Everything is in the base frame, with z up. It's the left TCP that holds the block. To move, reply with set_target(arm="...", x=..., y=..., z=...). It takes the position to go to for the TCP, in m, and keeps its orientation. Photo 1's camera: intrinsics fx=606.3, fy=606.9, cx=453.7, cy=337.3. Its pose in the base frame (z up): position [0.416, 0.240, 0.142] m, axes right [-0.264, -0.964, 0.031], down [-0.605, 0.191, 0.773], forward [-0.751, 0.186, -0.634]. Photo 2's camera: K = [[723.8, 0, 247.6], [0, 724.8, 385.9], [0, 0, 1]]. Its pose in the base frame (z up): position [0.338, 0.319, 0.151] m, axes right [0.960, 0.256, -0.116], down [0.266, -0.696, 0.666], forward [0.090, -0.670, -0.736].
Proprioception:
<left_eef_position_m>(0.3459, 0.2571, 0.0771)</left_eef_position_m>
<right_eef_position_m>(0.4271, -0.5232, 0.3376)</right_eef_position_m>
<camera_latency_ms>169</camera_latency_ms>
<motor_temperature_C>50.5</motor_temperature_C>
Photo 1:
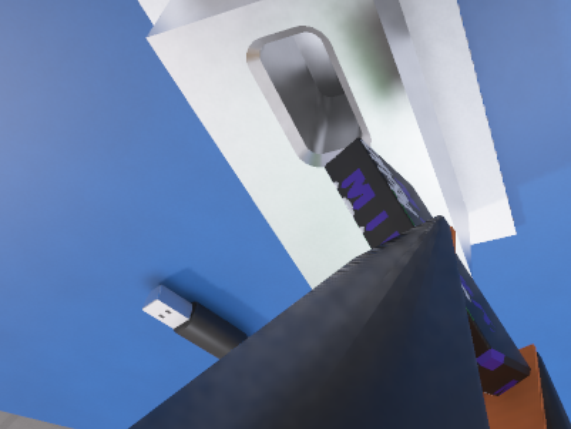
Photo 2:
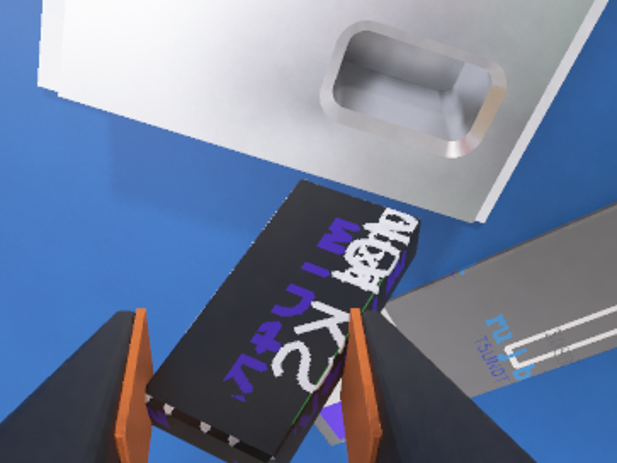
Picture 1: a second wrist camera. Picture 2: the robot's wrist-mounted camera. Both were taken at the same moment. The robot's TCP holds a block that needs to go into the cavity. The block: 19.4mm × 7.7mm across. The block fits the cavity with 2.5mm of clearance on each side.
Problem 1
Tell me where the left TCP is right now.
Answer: (0.3459, 0.2571, 0.0771)
